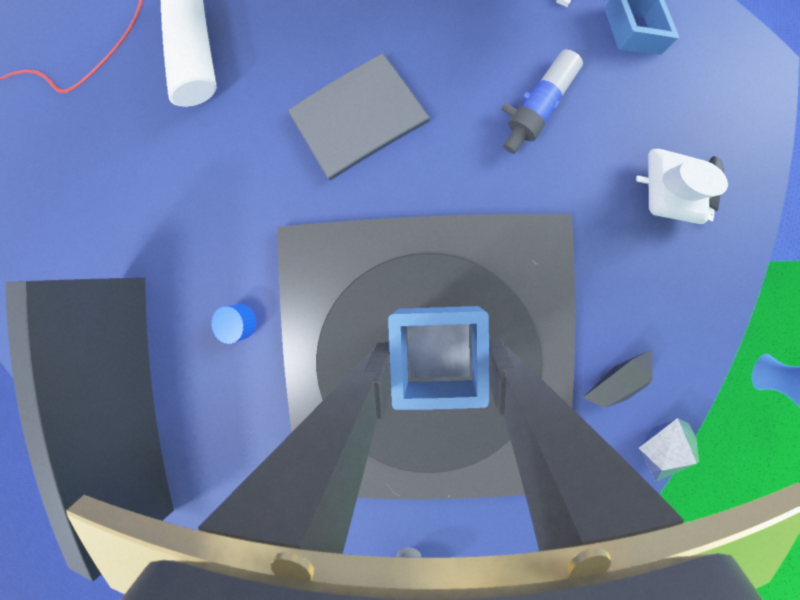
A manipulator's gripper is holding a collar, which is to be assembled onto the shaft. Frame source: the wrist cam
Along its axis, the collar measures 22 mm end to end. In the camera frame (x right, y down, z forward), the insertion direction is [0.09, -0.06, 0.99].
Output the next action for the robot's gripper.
It's lined up and straight, so guide it straight on.
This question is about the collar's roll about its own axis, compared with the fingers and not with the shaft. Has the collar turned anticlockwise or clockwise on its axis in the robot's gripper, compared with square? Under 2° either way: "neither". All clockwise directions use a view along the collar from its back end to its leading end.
neither
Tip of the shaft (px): [438, 347]
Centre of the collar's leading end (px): [439, 349]
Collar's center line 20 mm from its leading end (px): [439, 361]
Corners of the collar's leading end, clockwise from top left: [395, 308], [480, 305], [481, 389], [398, 391]
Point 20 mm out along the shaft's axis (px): [438, 358]
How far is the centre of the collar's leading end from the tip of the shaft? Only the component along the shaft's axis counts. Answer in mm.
Can't tell exactly when looking along the axis: about 0 to 10 mm. A side view would settle it.
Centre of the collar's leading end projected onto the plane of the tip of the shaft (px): [439, 347]
